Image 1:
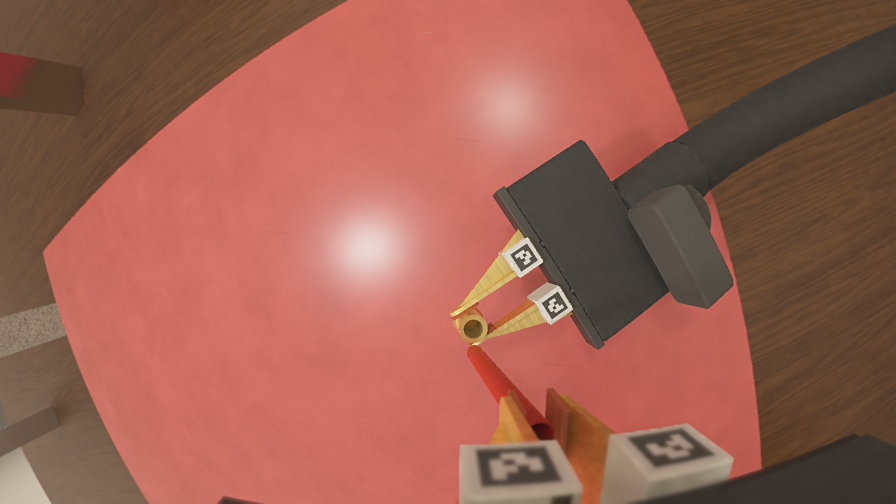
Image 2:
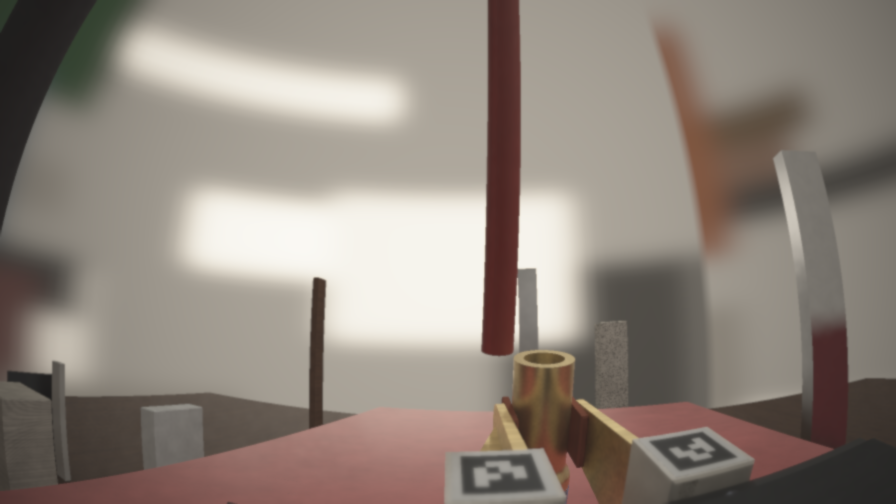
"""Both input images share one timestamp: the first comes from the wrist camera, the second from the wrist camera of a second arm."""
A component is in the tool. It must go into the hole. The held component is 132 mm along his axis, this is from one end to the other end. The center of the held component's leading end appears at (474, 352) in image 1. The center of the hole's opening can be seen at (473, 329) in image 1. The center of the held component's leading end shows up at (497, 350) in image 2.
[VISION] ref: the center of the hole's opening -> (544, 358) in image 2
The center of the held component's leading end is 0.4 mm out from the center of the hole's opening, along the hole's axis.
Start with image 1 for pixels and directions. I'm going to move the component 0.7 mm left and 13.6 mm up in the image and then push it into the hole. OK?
No. Swing the component's rear end 2.8° down in the image, pivoting on its tip. Then make that move, and guide it straight in.
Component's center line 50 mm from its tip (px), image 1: (489, 371)
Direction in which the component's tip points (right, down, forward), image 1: [-0.07, 0.07, 1.00]
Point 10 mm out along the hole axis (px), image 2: (545, 321)
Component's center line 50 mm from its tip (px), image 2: (503, 165)
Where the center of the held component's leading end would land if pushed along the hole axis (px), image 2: (497, 352)
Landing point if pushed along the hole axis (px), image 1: (474, 352)
